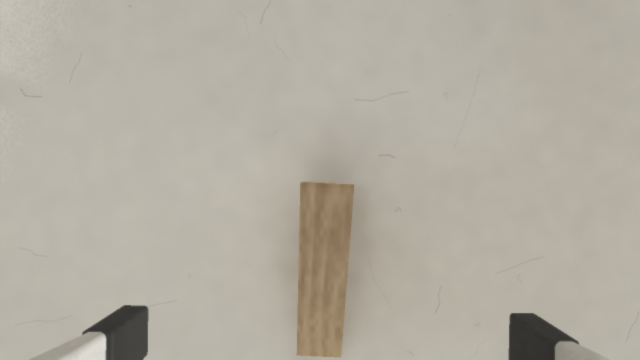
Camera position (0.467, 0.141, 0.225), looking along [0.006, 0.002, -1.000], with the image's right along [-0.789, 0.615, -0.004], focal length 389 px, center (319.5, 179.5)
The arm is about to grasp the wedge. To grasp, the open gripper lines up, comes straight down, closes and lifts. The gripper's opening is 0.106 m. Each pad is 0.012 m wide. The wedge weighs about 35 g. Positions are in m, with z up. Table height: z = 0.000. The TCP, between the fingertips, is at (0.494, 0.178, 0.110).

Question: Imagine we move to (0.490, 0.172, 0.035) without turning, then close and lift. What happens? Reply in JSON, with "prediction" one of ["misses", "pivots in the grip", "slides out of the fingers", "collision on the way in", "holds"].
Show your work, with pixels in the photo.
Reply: Open fingertips: (215, 255) and (432, 259)
Their height above the table: 0.035 m
Way in: clear.
Between the pads: nothing. They close 0.005 m short of it.
Answer: {"prediction": "misses"}
